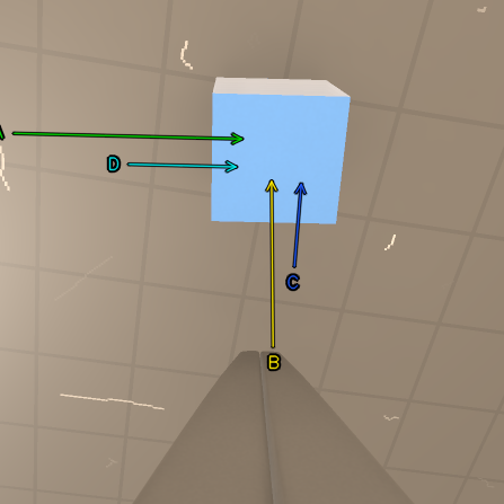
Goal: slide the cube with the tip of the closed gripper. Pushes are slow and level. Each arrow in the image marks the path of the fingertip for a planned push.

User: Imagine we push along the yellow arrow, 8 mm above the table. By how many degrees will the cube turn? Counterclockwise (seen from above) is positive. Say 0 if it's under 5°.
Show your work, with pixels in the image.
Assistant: The push goes from [273, 346] to [271, 181].
In the image, it goes mostly up.
The center of mass is at [272, 146]. Projected to the push's height, it's at [270, 141].
The push's line passes through the center of mass.
Pushing up, through the center of mass, slides it with almost no turn.
Answer: 0
